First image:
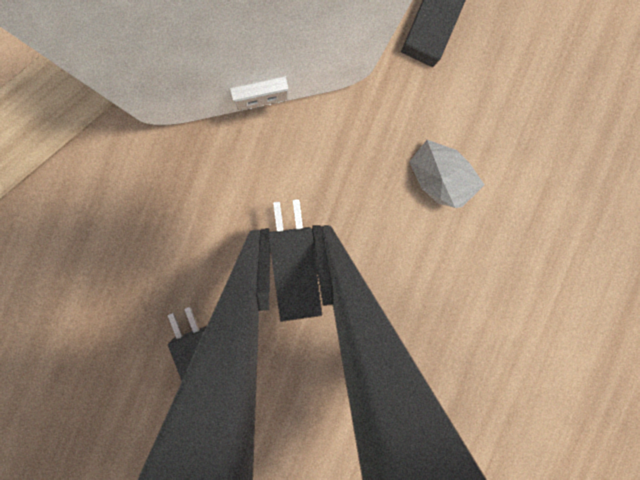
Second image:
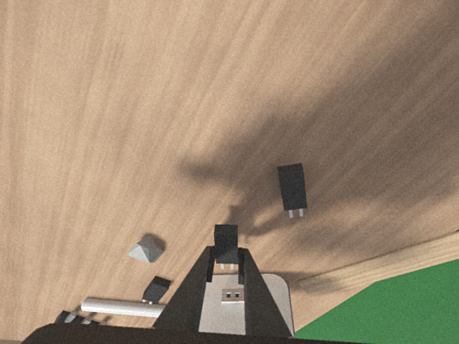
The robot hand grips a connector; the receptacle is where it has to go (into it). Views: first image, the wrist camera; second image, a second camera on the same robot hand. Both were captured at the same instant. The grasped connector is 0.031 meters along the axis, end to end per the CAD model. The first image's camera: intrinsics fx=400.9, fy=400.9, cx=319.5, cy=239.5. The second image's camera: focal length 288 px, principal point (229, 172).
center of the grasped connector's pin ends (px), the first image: (286, 201)
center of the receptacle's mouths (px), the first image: (262, 100)
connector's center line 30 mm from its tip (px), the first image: (300, 313)
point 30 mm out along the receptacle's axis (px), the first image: (289, 215)
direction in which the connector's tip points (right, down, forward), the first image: [-0.12, -0.99, -0.07]
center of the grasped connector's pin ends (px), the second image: (227, 267)
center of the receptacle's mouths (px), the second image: (232, 295)
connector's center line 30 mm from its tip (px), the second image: (226, 229)
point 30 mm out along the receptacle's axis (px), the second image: (226, 264)
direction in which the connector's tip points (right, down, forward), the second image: [0.02, 0.80, 0.60]
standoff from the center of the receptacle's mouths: 26.2 mm
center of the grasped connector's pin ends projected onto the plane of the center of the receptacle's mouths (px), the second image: (232, 293)
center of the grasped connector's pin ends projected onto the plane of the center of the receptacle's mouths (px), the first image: (262, 101)

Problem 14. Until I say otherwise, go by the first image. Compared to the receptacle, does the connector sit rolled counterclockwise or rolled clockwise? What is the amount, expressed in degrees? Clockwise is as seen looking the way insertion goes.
counterclockwise, 0.2°

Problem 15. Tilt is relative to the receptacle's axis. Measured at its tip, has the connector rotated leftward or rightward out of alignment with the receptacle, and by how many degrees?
Rightward, 6.1°

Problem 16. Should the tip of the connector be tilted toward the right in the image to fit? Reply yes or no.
no

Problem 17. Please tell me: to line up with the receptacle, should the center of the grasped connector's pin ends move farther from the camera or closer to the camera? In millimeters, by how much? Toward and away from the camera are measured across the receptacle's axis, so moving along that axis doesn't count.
closer, 0.7 mm

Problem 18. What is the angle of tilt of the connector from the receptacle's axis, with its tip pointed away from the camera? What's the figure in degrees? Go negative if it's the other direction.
-0.7
